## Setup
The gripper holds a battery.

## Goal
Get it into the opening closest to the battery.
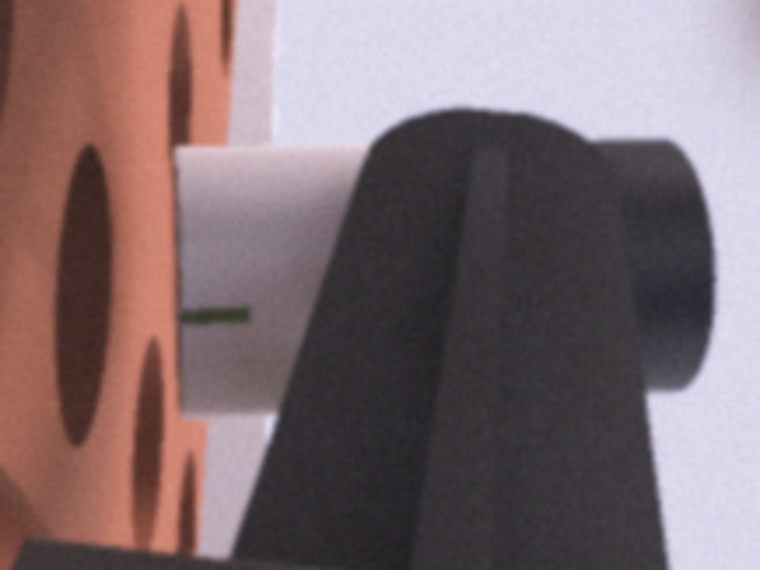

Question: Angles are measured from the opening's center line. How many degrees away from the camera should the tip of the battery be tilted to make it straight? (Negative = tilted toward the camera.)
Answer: 8°
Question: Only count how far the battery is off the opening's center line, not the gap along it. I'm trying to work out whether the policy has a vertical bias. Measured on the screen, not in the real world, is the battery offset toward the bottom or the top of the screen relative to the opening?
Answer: Top
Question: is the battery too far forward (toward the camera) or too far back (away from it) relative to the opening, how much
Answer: too far back, 11.4 mm
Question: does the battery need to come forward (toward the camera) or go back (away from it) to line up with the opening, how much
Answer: forward, 11.4 mm
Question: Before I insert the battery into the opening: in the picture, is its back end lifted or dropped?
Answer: Lifted
